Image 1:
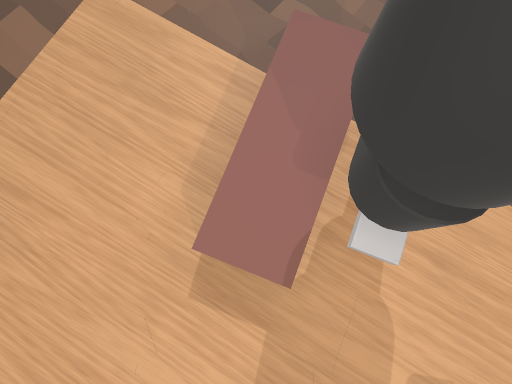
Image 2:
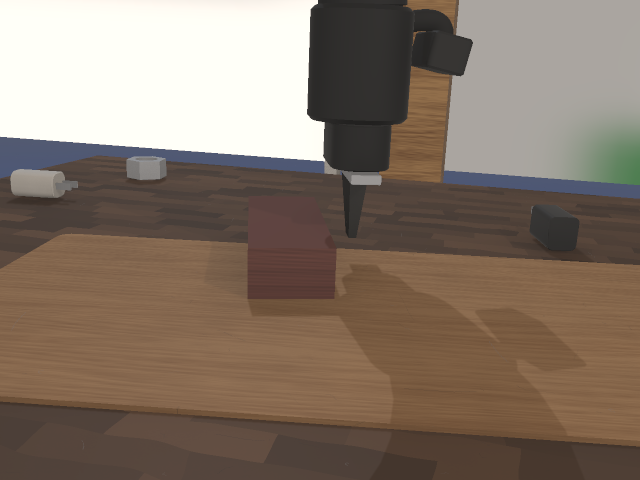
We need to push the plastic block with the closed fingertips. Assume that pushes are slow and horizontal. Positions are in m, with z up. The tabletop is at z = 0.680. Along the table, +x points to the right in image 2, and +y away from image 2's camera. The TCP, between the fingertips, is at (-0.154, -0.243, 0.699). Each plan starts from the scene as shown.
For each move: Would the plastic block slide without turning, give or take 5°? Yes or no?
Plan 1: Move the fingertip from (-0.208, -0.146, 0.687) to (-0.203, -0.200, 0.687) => Yes
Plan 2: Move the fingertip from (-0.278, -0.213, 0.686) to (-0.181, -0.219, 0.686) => No
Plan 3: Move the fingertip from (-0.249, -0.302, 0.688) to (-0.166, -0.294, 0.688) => No
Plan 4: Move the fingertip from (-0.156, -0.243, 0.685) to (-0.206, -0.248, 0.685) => Yes
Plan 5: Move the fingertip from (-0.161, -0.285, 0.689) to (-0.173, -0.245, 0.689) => Yes
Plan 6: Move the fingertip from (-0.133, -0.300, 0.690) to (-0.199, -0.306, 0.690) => No
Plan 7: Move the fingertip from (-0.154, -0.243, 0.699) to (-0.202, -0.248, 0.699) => Yes
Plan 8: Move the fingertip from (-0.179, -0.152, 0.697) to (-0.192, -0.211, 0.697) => Yes
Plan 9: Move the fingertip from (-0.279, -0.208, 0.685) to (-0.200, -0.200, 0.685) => No
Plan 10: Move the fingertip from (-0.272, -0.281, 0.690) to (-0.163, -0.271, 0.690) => No
